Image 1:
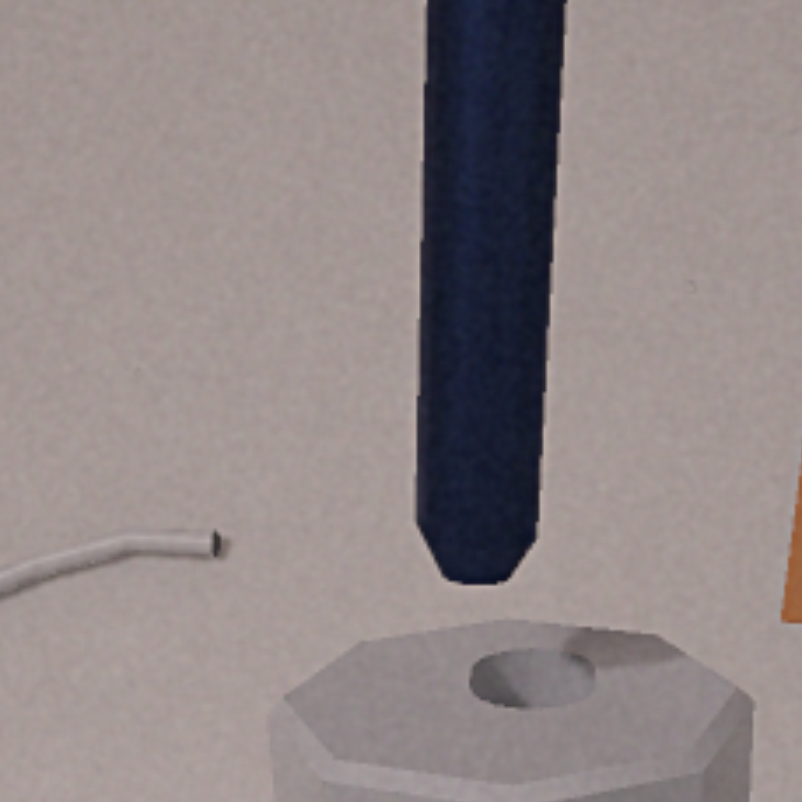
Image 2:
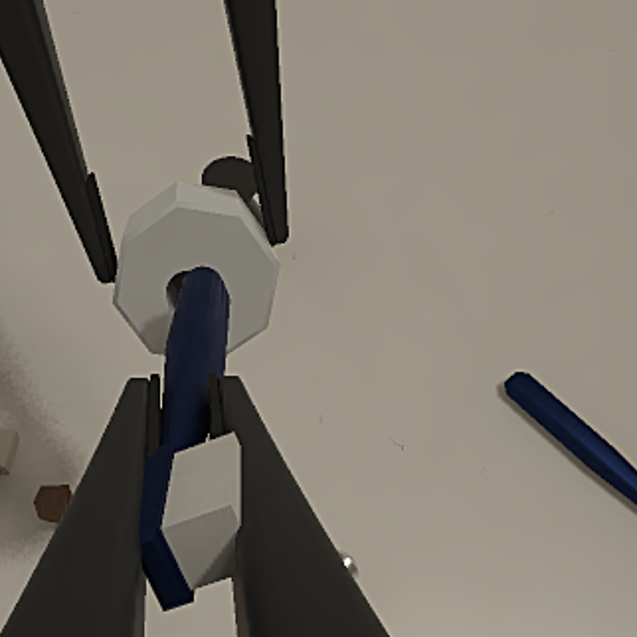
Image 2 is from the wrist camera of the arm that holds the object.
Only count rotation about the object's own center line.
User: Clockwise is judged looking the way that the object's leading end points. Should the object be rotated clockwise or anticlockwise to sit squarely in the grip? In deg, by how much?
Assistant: 22° clockwise
